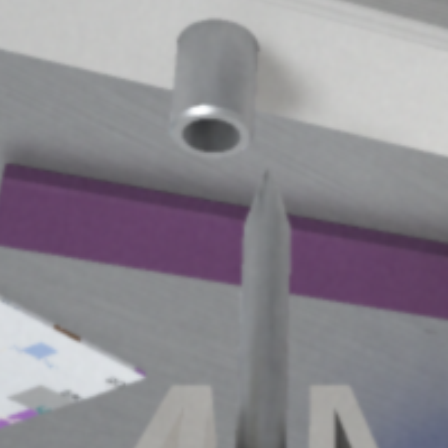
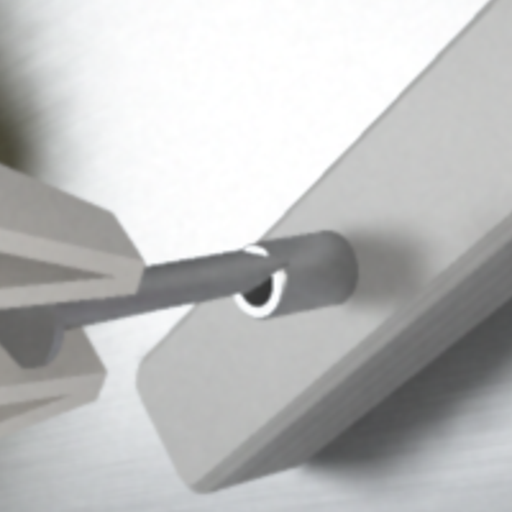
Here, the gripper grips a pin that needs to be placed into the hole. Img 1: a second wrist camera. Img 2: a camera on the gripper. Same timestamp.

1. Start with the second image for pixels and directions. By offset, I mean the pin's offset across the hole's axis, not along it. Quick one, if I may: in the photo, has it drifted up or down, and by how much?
Up, 1.3 mm
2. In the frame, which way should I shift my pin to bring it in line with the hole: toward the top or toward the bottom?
bottom
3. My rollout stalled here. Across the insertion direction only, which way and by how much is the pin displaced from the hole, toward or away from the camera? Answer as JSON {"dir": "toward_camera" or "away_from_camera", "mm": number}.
{"dir": "toward_camera", "mm": 6.1}
